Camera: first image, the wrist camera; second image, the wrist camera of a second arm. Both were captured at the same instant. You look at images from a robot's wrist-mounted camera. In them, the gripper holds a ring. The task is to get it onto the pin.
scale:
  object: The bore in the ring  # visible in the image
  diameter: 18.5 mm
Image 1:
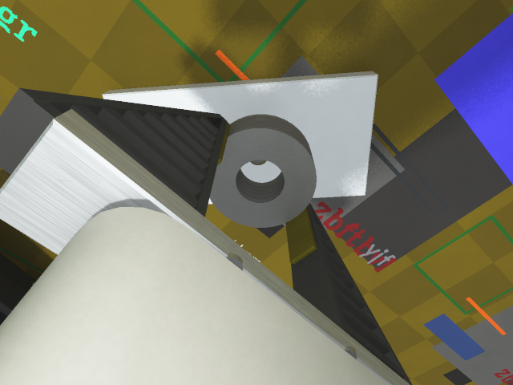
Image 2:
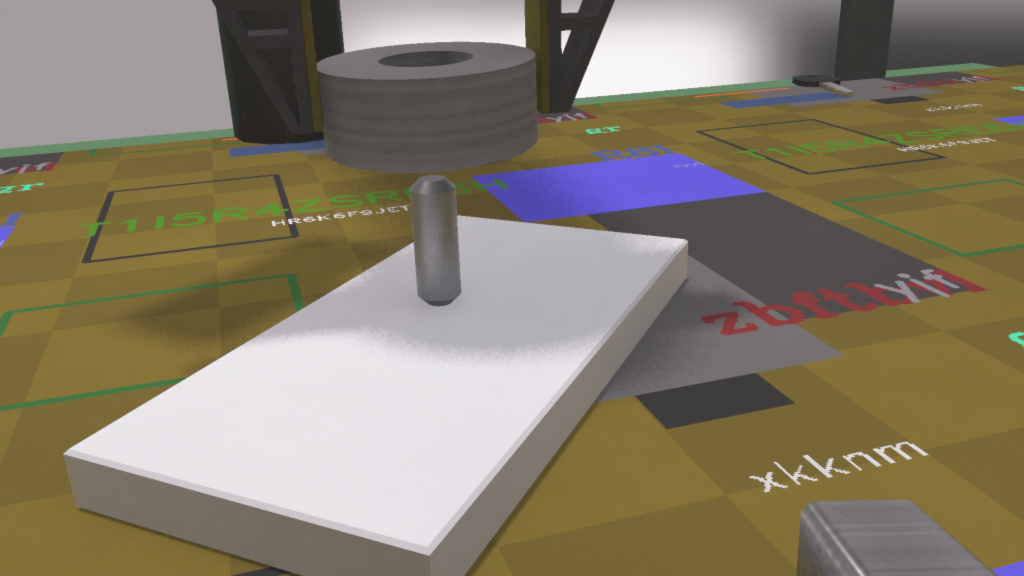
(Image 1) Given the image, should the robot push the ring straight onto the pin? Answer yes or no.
No. Swing the ring's rear end 2° right, pivoting on its leading end. Then guide it straight on.
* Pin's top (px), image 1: (258, 157)
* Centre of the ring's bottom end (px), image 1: (261, 163)
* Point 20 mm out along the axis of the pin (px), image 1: (257, 178)
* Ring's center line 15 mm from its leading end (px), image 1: (260, 180)
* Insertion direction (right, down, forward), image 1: [0.01, -0.49, 0.87]
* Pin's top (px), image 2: (431, 178)
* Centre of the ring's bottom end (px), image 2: (432, 143)
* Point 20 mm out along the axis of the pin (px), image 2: (425, 78)
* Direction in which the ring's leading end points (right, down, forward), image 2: [0.04, 0.92, 0.40]
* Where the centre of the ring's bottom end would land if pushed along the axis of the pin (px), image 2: (434, 176)
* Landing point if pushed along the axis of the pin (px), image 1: (261, 157)
